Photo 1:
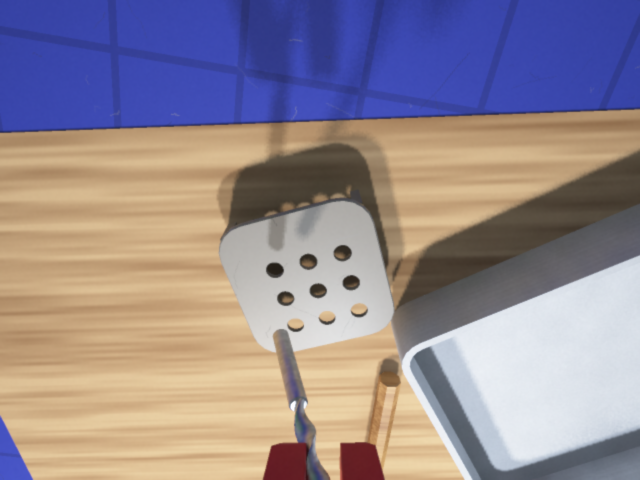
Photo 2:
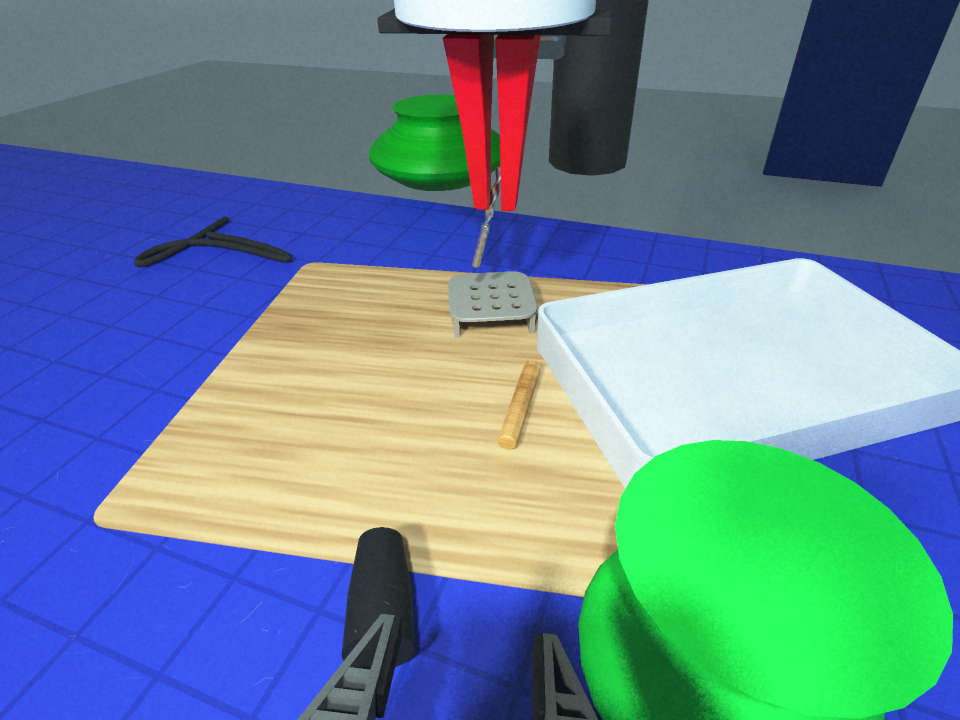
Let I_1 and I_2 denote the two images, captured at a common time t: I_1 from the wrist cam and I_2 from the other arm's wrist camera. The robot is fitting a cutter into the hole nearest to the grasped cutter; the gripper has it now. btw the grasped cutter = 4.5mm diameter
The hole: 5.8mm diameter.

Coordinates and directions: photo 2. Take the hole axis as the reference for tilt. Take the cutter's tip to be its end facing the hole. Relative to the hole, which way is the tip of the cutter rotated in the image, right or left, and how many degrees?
Left, 14 degrees

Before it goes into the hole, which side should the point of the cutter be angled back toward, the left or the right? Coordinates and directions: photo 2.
It should be angled back toward the right.

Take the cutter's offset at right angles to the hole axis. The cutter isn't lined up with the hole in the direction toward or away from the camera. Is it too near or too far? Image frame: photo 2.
Too far

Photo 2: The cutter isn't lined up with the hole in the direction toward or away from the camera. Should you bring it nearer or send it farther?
Nearer

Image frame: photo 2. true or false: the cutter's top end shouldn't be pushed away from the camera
false

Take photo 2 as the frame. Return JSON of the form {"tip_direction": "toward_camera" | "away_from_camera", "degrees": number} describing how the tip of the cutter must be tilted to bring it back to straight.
{"tip_direction": "toward_camera", "degrees": 3}
